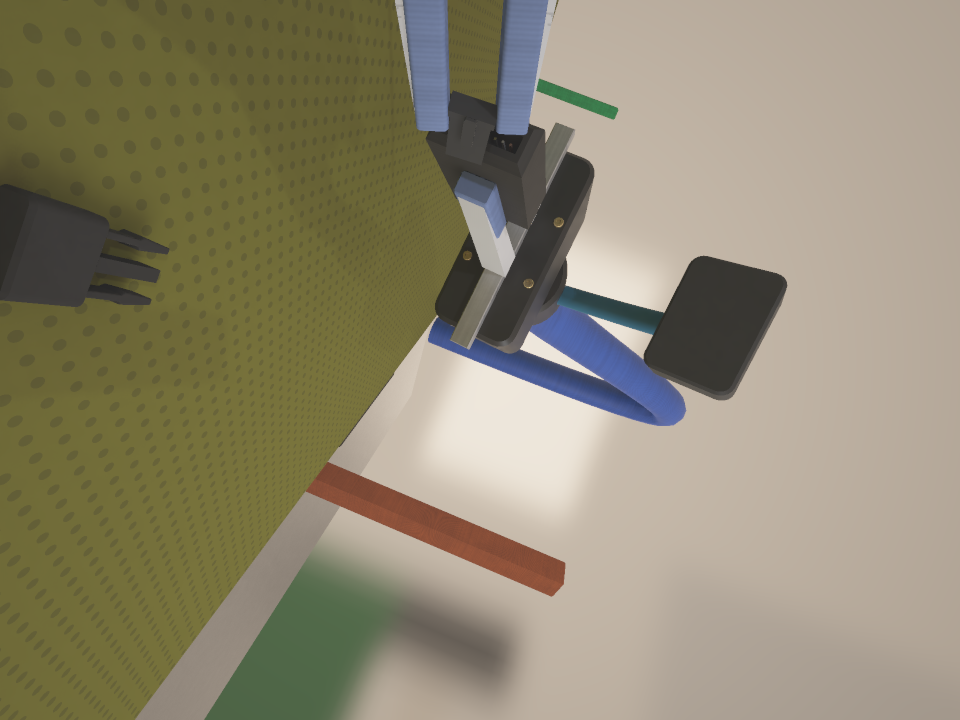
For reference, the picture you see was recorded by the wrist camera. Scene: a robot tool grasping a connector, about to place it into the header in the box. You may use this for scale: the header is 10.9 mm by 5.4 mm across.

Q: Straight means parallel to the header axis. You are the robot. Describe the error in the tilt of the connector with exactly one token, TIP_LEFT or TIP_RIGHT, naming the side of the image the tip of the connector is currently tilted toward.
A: TIP_LEFT
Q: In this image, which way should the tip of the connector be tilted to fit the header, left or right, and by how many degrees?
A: Right, 18 degrees
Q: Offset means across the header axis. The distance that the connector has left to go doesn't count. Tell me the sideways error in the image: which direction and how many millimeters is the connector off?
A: Left, 11 mm
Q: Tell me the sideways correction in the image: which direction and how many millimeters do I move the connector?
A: Right, 11 mm
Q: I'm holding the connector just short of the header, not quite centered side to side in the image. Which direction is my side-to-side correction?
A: Rightward.
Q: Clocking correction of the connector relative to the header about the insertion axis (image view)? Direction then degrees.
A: CW 13 deg
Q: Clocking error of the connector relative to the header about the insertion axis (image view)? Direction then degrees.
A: CCW 13 deg
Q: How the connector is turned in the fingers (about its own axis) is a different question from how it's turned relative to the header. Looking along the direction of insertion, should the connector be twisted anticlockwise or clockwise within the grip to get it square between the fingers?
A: anticlockwise
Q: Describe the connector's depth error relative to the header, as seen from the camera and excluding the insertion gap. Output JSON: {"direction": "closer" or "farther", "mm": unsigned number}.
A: {"direction": "closer", "mm": 1}
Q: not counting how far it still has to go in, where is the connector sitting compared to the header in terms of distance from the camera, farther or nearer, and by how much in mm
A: nearer, 1 mm
